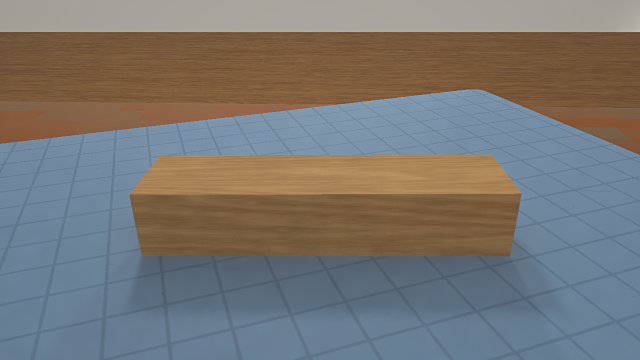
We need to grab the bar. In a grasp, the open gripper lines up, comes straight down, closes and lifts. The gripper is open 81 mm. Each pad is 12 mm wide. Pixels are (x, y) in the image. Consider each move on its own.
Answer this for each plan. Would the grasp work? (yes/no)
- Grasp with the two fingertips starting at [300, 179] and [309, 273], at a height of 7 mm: yes
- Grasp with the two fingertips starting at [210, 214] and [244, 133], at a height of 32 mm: no
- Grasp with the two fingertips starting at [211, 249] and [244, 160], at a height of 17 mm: yes
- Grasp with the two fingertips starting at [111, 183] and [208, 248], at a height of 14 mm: no
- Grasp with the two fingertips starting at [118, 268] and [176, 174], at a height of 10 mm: yes
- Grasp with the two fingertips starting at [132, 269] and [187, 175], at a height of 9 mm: yes
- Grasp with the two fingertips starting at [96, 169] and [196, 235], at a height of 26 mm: no
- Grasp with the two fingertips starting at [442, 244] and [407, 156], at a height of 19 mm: yes
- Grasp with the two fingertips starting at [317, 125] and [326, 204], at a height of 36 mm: no
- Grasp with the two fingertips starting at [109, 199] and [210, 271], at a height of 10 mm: no
